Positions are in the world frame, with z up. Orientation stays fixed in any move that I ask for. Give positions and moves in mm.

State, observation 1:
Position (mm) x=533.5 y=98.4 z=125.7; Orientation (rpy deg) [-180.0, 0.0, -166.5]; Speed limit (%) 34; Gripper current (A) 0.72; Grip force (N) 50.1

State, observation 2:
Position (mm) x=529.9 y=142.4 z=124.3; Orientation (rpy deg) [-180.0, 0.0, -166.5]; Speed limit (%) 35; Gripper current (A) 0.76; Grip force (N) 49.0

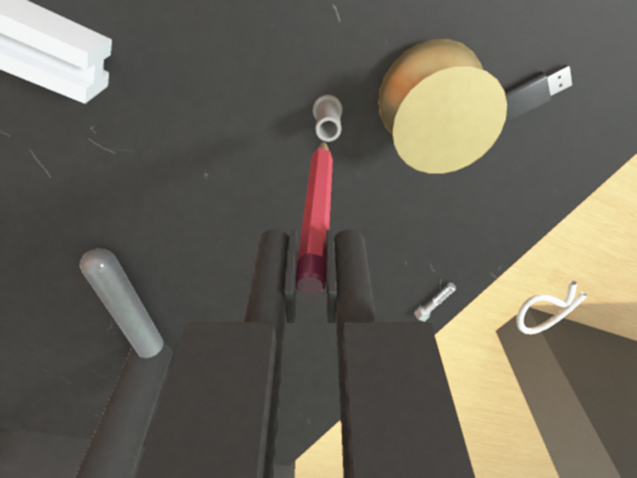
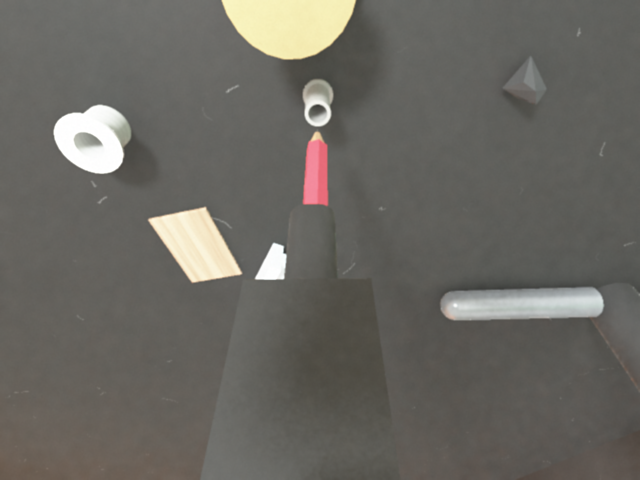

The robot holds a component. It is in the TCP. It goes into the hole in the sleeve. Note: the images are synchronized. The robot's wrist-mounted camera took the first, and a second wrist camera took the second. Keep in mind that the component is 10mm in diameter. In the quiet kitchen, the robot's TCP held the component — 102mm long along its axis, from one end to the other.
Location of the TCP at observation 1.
x=533.5 y=98.4 z=125.7
